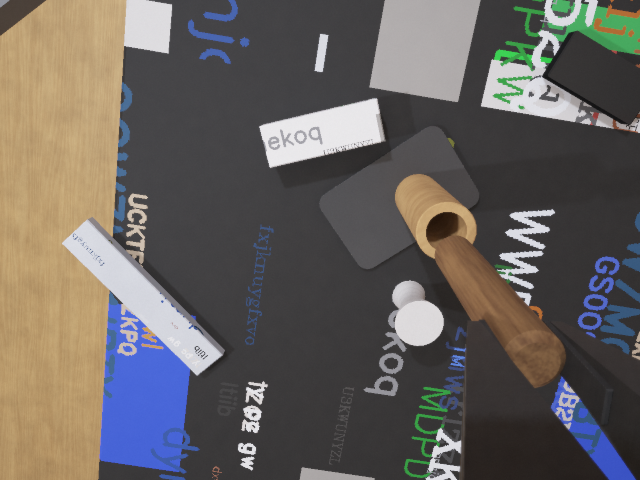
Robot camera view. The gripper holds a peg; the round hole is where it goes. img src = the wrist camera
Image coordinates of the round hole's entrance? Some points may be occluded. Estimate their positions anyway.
(446, 231)

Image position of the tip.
(452, 252)

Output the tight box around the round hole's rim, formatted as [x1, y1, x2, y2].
[425, 211, 466, 251]

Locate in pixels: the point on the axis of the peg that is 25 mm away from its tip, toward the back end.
(469, 274)

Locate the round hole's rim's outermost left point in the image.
(425, 231)

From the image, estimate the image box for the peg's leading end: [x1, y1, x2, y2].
[439, 239, 466, 265]

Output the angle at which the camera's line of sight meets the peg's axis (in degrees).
21

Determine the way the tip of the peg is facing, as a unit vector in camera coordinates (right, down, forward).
[0.01, -0.26, 0.96]

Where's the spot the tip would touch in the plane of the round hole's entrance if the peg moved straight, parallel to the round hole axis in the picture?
(446, 244)

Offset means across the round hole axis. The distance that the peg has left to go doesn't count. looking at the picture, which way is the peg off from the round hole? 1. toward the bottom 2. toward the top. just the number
1

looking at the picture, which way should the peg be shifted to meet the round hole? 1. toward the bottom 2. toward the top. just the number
2
